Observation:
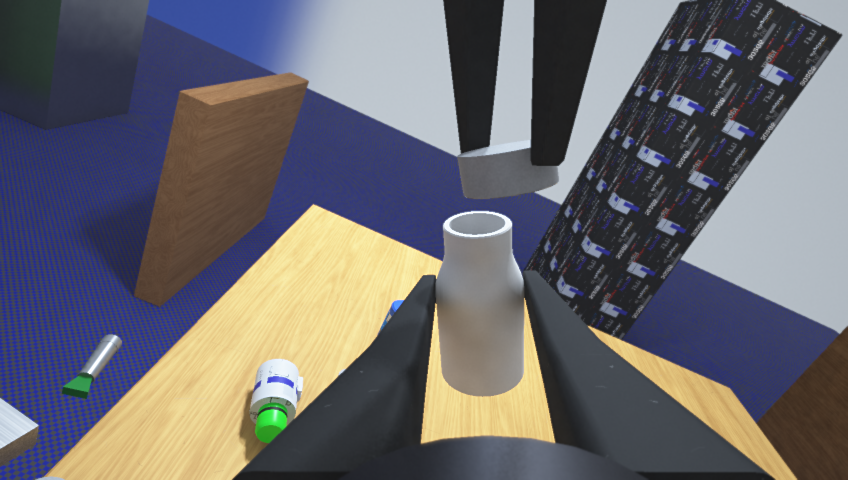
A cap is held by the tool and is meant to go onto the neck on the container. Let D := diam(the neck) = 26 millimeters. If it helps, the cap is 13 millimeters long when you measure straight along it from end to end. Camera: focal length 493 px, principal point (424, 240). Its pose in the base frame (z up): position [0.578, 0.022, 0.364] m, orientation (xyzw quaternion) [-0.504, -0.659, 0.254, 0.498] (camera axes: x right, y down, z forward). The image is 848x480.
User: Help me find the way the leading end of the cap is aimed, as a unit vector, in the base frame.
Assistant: [0.18, 0.55, -0.82]
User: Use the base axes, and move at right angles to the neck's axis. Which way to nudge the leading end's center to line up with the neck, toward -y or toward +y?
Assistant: -y
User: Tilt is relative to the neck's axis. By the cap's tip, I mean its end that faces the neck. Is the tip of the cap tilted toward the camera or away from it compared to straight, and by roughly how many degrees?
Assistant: Toward the camera, 9°
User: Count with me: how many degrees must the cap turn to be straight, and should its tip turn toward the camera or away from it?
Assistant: 9 degrees, away from the camera.
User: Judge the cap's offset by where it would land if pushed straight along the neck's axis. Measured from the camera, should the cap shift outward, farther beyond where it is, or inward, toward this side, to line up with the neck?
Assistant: Outward
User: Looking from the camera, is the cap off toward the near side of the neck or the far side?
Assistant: Near side
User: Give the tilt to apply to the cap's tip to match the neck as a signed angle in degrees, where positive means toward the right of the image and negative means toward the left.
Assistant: -7°
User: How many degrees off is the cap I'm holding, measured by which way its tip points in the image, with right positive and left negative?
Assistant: 7°
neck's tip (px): (477, 223)
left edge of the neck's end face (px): (444, 224)
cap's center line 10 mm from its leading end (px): (506, 157)
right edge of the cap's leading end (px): (558, 180)
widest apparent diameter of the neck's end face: 66 px
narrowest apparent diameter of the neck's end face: 25 px
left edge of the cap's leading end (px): (463, 195)
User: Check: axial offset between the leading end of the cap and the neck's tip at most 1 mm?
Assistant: no
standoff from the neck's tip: 18.9 mm
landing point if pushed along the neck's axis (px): (510, 239)
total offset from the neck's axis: 19.7 mm
